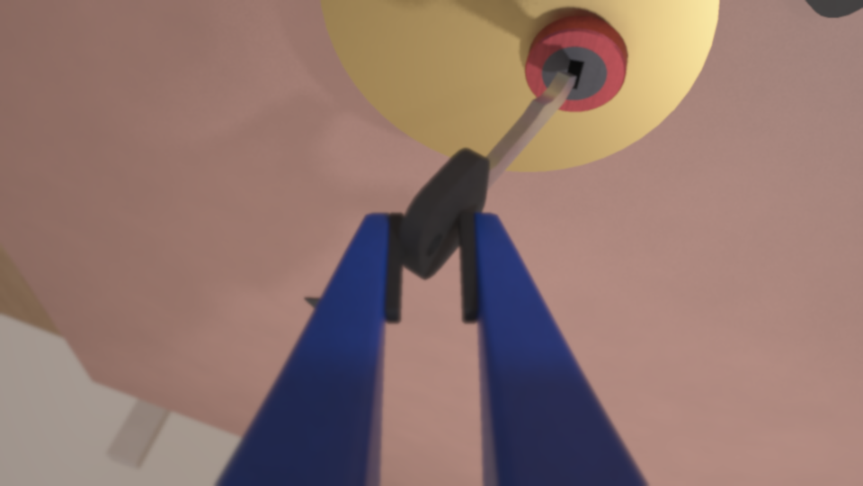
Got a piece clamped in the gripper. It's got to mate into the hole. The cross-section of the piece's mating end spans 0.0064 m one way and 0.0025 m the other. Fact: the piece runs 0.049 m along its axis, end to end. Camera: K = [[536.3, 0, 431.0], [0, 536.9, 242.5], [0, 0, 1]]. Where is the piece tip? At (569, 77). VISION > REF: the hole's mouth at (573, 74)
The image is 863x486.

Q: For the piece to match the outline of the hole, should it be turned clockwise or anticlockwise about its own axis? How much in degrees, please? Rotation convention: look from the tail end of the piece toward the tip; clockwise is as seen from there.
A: 0 degrees
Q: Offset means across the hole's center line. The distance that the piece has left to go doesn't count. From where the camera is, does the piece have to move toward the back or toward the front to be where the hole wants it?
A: back
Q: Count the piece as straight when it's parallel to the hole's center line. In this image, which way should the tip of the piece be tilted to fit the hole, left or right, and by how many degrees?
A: Left, 21 degrees
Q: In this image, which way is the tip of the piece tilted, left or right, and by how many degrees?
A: Right, 21 degrees
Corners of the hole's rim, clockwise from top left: (570, 58), (584, 61), (577, 89), (563, 87)
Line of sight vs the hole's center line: 37 degrees
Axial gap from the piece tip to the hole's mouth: 2.5 mm
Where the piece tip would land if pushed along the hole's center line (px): (570, 69)
